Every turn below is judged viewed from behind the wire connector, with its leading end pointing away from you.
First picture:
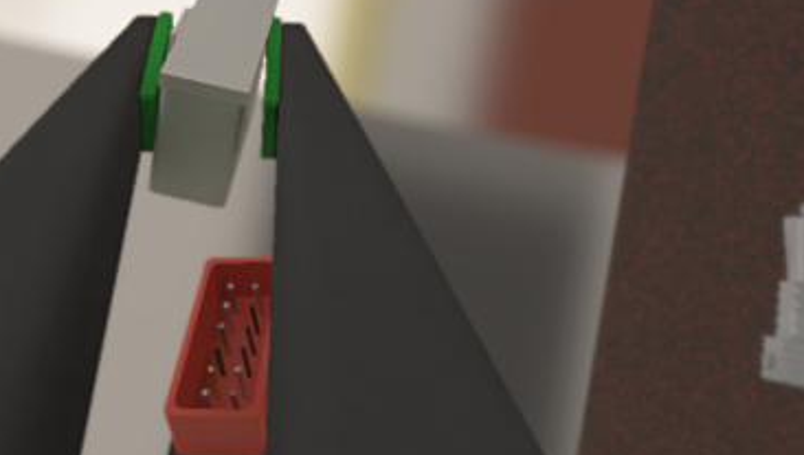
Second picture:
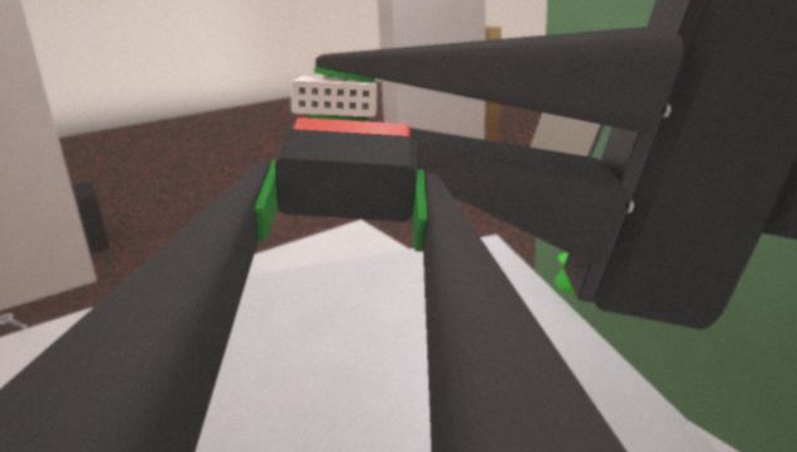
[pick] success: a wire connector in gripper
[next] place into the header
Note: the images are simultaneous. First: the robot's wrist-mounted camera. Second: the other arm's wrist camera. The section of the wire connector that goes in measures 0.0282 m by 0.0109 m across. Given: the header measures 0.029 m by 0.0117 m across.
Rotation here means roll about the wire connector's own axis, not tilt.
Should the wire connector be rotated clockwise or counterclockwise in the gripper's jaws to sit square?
counterclockwise
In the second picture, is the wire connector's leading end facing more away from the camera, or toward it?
toward
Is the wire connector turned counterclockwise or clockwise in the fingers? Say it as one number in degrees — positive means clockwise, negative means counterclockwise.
+6.7
